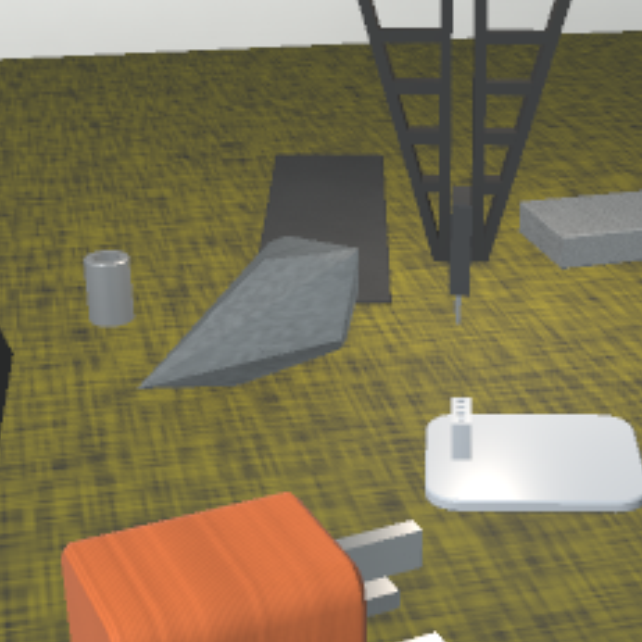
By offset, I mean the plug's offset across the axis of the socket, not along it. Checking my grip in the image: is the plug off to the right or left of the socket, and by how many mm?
Left, 1 mm
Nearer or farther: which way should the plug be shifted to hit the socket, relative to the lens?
Farther
